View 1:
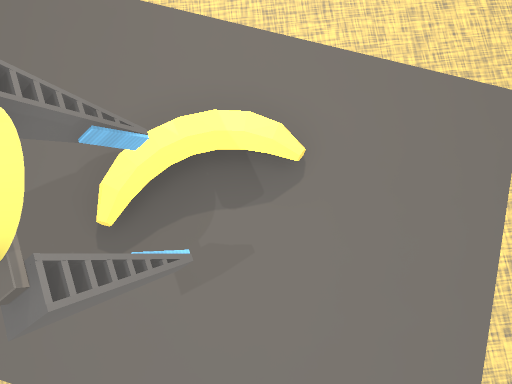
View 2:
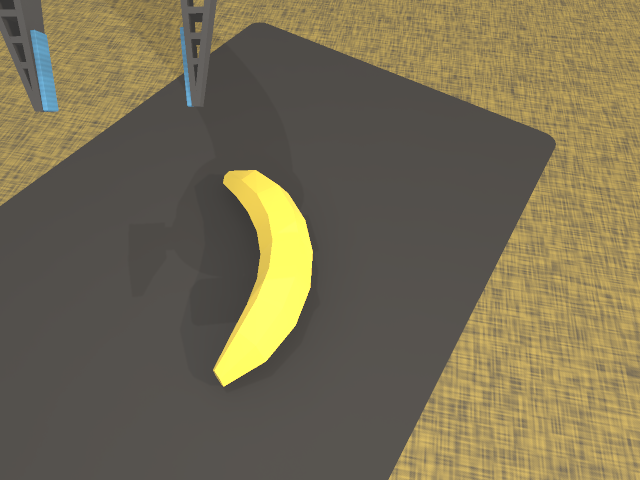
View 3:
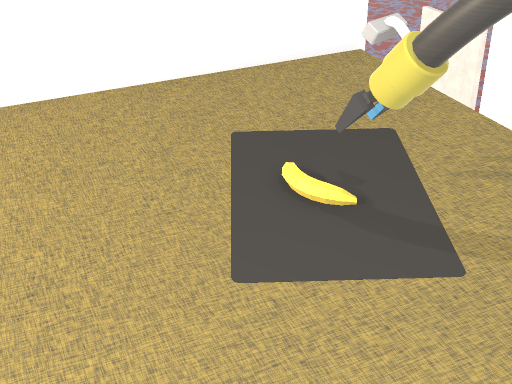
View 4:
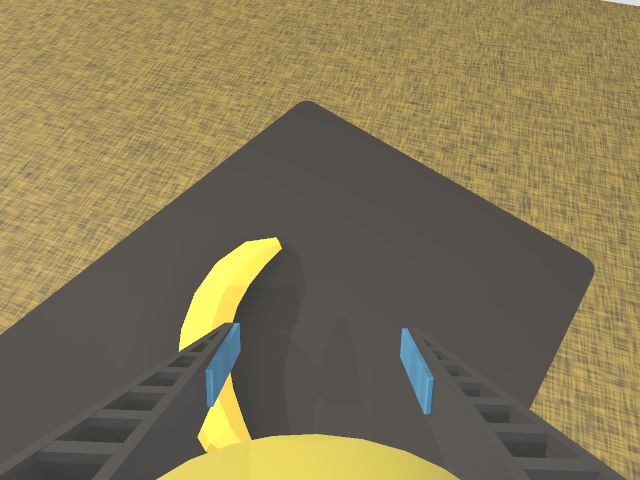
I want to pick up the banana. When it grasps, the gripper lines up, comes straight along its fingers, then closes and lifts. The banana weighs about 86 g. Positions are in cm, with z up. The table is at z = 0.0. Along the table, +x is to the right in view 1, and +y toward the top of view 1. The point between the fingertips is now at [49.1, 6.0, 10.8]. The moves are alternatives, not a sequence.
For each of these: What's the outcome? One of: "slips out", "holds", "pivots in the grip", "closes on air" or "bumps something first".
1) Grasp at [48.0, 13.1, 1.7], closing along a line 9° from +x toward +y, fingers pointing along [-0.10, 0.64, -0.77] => bumps something first
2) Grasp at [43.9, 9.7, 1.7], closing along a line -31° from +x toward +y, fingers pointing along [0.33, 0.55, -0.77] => slips out
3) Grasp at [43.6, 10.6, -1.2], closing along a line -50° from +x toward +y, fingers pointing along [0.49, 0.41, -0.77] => bumps something first
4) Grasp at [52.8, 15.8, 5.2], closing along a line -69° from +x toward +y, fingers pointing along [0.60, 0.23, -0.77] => closes on air
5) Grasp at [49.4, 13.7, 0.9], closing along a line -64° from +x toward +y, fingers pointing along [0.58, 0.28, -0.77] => holds
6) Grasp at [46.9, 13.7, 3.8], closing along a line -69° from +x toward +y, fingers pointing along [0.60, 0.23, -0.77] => closes on air
